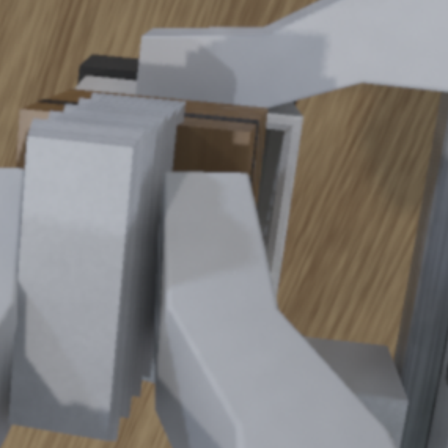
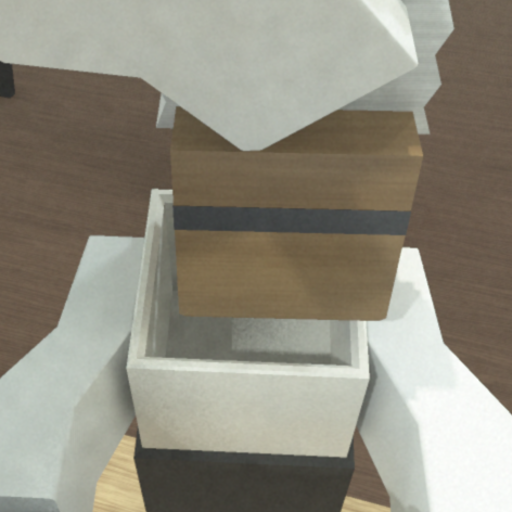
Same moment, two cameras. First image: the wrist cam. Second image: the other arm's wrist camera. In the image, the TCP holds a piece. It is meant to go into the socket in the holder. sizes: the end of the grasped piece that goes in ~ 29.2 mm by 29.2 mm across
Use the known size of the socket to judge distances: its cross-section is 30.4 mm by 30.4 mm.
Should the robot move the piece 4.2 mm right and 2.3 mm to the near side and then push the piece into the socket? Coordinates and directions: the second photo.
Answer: No. That move goes the wrong way. Swing the piece's back end 8.0° to the near side, pivoting on its tip. Shift the piece 4.2 mm left and 2.3 mm to the near side. Then slide it straight in.
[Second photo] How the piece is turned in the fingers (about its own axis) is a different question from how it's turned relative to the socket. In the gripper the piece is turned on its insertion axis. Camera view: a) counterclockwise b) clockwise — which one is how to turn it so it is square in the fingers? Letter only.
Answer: a
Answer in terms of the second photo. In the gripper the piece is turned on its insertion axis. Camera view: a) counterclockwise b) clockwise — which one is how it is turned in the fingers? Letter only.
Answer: b
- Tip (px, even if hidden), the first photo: [160, 193]
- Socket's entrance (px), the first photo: [171, 218]
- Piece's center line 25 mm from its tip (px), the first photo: [129, 226]
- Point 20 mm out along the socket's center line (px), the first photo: [169, 248]
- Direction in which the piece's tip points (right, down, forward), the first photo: [0.28, -0.22, 0.93]
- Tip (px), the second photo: [280, 251]
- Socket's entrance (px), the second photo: [251, 274]
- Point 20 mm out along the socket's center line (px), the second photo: [254, 186]
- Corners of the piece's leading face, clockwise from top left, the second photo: [195, 192], [361, 196], [379, 321], [184, 316]
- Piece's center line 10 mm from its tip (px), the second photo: [283, 202]
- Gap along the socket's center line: 3.2 mm
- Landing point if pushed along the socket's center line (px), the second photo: [278, 264]
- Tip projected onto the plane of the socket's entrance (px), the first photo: [160, 189]
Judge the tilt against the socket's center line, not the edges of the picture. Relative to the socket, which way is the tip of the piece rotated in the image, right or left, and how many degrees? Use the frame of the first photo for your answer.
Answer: Right, 7.9 degrees
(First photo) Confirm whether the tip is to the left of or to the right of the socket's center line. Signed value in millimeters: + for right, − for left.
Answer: -1.8
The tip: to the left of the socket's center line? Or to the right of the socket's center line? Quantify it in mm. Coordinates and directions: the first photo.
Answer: Left, 1.8 mm
